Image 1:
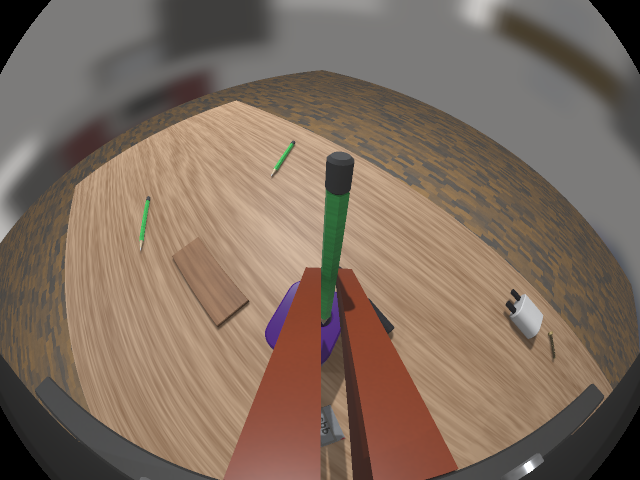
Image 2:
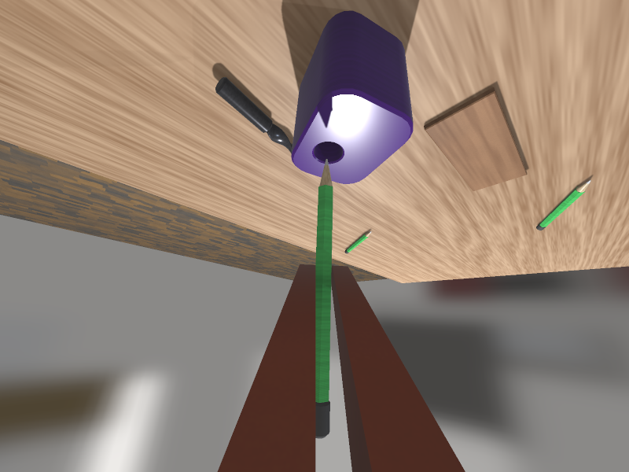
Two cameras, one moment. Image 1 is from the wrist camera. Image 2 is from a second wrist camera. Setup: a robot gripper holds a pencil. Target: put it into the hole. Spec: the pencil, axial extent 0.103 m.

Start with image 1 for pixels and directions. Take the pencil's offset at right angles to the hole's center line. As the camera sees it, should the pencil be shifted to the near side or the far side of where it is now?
the far side
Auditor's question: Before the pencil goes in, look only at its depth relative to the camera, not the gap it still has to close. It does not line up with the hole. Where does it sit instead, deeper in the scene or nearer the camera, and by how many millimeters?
Nearer the camera, 7.7 mm
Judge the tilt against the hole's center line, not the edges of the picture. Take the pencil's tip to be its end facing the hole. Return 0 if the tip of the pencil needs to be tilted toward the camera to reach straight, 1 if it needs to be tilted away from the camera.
1
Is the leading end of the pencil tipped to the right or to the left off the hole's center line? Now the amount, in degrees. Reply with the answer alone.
right, 3°
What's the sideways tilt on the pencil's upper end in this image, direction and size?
Left, 3°
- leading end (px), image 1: [323, 323]
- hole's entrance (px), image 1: [321, 316]
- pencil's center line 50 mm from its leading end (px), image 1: [328, 278]
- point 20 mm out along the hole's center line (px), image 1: [323, 305]
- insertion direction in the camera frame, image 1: [-0.05, 0.60, 0.80]
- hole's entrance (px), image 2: [328, 153]
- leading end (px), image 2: [326, 159]
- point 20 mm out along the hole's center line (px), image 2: [326, 188]
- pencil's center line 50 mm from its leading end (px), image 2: [323, 272]
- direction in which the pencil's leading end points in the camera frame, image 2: [0.04, -0.97, 0.26]
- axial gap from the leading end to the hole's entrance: 10.1 mm
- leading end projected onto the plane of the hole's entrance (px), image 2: [327, 141]
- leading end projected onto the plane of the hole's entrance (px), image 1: [322, 327]
